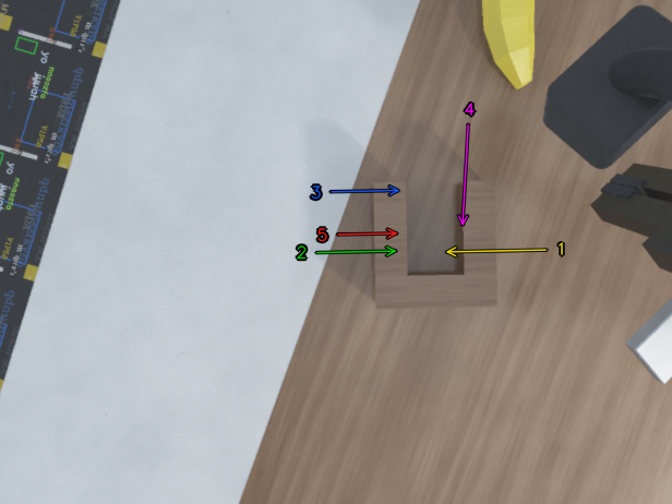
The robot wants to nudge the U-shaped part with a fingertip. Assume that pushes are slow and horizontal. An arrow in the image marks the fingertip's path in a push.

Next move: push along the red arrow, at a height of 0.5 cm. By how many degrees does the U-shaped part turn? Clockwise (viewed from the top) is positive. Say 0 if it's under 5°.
18
